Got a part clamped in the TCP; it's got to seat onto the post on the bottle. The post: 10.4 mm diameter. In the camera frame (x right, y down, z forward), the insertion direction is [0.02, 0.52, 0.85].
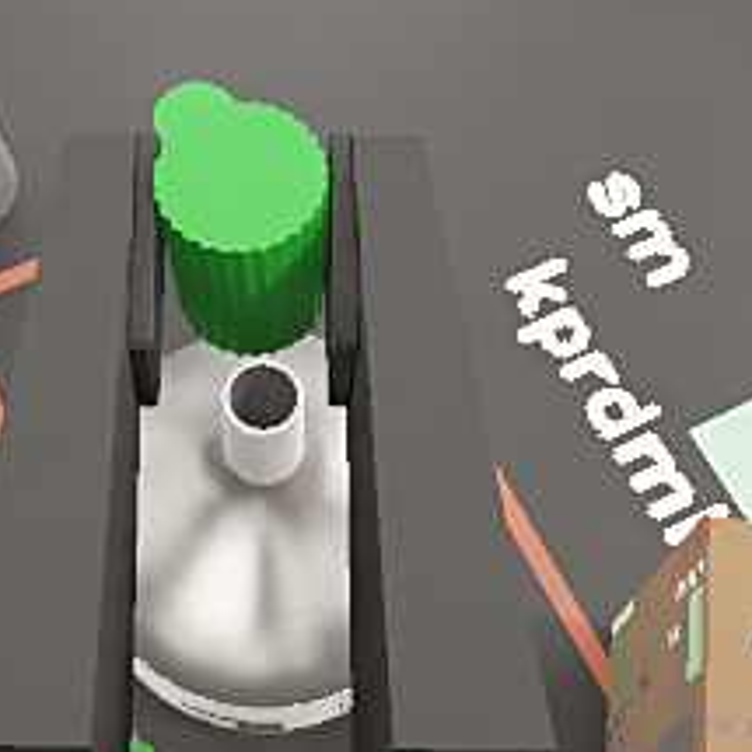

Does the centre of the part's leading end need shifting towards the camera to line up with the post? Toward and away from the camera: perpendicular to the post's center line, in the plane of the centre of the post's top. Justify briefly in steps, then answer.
Leading end at [253, 286], post at [263, 396]
Gap along the axis ≈ 39.6 mm
Pushed straight on, it lands at [256, 427]
Its miss has a component of 30.8 px towards the camera
Scale that way ≈ 7.73 px/mm
Offset = 30.8 / 7.73 = 4.0 mm
=> No
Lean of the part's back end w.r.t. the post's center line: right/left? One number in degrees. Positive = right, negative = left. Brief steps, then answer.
Leading end at [253, 286]
20 mm back along its center line: [241, 185]
If it were straight, that would be at [251, 187]
The difference has a component of 10.0 px left
At about 11.38 px/mm, that's 10.0 / 11.38 = 0.9 mm
Its back end leans asin(0.9 / 20) = 3° that way, so its leading end points right
=> -3
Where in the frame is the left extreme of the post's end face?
[221, 397]
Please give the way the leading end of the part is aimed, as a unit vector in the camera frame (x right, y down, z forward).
[0.07, 0.52, 0.85]
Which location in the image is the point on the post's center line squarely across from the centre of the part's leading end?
[261, 250]
